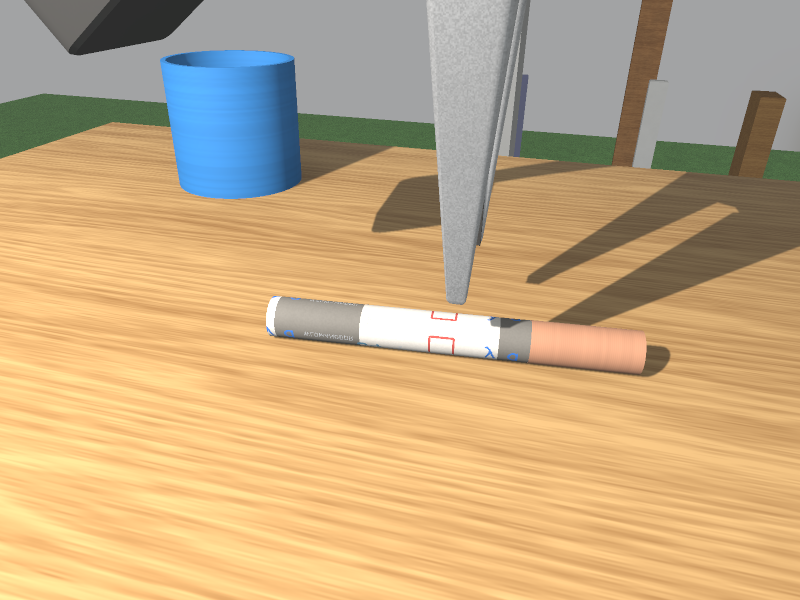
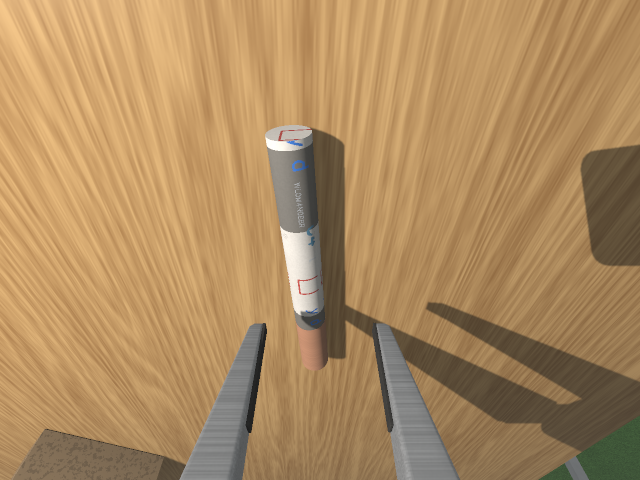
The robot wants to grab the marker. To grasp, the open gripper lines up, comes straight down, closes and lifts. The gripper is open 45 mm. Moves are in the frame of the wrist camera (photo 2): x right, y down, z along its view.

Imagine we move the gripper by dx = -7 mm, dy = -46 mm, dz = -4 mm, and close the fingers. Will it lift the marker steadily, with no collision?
Yes
